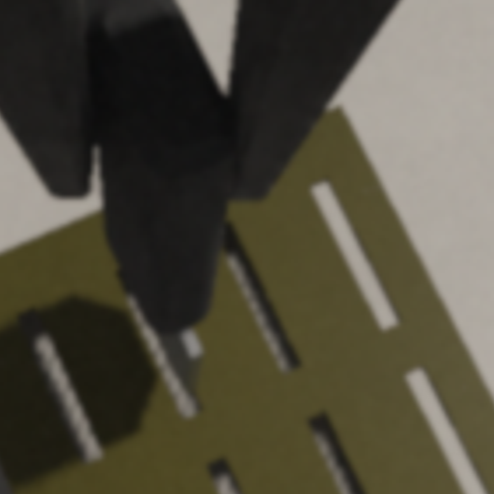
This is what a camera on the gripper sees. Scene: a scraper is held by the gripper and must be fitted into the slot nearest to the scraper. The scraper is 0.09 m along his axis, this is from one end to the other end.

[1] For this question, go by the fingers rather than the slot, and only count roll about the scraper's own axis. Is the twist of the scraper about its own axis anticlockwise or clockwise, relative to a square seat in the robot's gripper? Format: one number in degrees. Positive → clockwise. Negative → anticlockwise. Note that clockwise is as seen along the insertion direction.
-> -25

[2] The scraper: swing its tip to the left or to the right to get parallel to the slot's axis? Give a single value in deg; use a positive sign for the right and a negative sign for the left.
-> 0

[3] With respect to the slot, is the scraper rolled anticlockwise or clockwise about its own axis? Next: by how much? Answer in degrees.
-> 0°
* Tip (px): x=156, y=333
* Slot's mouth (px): x=158, y=339
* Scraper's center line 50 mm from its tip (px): x=158, y=224
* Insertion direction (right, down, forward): [0.01, 0.18, 0.98]
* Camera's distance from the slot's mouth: 20.5 cm
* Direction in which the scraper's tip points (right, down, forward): [0.01, 0.18, 0.98]
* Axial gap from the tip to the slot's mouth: 3.0 mm
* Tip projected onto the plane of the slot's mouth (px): x=156, y=338
